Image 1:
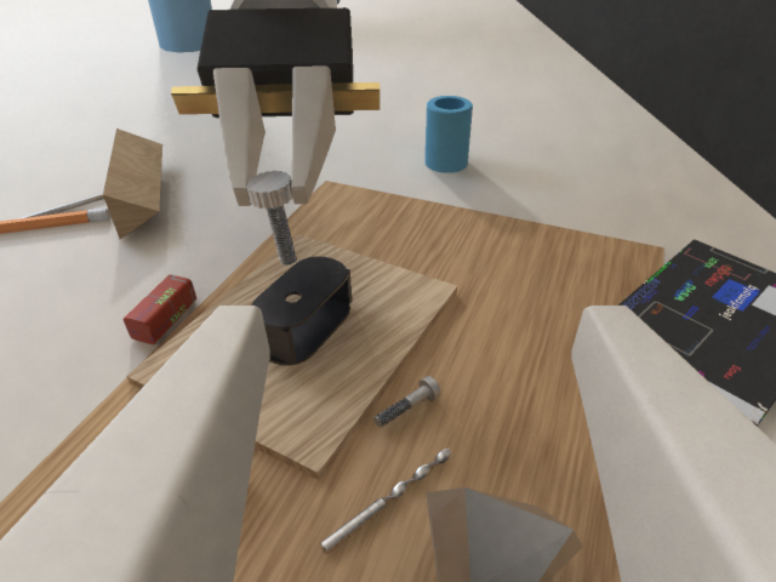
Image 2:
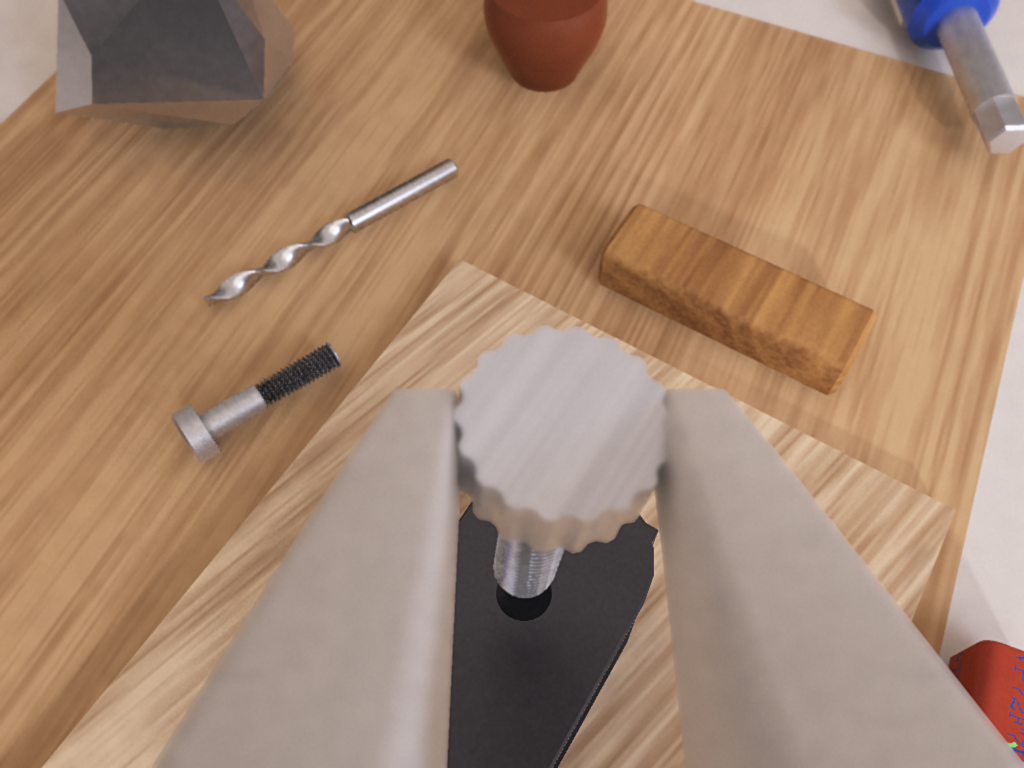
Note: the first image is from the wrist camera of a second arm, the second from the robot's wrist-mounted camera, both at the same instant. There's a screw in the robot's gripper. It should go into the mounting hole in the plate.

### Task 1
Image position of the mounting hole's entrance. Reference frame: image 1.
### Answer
[293, 296]
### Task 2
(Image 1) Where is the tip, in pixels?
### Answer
[288, 261]
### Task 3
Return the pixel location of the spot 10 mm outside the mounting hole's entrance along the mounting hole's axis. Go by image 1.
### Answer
[290, 280]
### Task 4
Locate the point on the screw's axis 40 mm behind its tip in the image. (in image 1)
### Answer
[269, 185]
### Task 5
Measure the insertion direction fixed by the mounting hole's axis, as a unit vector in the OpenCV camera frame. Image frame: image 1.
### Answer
[0.00, 0.76, 0.65]
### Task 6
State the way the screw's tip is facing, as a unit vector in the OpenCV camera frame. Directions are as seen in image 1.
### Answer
[0.08, 0.76, 0.65]
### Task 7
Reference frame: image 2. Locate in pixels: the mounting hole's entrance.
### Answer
[524, 593]
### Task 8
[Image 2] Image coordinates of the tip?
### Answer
[524, 568]
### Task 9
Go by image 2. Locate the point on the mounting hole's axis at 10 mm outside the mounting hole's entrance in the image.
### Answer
[524, 572]
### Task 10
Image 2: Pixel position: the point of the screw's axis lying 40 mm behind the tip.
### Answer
[562, 428]
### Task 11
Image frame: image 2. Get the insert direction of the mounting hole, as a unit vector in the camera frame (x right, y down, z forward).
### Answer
[0.00, 0.50, 0.87]
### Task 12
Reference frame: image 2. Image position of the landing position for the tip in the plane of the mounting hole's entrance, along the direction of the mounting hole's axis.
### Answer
[523, 611]
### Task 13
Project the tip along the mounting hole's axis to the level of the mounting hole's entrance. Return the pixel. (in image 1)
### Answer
[293, 293]
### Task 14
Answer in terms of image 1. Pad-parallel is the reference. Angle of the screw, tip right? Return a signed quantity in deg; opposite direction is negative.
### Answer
+5
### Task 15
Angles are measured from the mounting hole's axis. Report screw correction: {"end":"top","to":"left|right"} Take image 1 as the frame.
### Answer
{"end":"top","to":"right"}
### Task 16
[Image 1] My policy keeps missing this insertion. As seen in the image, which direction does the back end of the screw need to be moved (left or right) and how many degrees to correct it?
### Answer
Right, 4 degrees
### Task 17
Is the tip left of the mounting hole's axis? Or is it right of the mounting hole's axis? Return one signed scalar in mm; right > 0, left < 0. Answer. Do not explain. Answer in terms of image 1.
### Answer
+1
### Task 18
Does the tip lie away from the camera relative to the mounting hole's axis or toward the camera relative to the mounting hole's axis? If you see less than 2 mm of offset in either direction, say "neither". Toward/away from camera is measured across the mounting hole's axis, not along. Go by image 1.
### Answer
away
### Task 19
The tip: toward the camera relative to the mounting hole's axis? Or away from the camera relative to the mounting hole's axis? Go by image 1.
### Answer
away
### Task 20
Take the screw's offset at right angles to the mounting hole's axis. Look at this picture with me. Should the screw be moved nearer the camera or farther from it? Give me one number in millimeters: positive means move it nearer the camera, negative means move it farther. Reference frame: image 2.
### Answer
-3 mm
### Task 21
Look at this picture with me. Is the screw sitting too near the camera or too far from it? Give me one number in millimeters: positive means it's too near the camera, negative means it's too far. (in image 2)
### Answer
+3 mm
